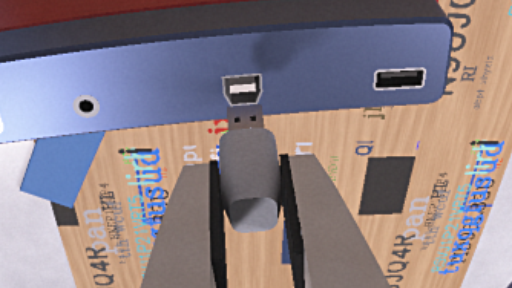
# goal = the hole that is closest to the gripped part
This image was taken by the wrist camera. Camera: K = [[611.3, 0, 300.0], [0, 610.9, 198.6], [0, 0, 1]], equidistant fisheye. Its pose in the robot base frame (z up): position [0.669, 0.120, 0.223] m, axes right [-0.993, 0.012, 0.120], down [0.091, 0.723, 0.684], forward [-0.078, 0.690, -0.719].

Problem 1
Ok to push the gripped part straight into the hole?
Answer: Yes. It's lined up and straight, so guide it straight in.
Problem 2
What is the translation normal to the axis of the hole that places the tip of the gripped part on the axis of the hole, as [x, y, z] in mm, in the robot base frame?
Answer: [0.0, 0.0, 0.0]
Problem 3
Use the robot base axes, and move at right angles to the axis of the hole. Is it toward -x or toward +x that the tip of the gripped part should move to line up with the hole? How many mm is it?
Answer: 0.0 mm
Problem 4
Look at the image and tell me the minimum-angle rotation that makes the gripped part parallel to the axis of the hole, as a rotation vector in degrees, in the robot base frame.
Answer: [0, 0, 0]
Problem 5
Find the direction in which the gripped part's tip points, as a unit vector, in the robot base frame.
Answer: [0.00, 0.00, -1.00]
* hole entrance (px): (242, 90)
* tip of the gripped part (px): (245, 117)
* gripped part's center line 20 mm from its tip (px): (250, 173)
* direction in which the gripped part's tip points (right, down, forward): [-0.12, -0.68, 0.72]
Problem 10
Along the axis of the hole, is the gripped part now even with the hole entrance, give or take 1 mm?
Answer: no
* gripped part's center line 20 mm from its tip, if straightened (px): (250, 173)
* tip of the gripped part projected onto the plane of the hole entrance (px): (242, 90)
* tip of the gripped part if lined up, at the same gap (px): (245, 117)
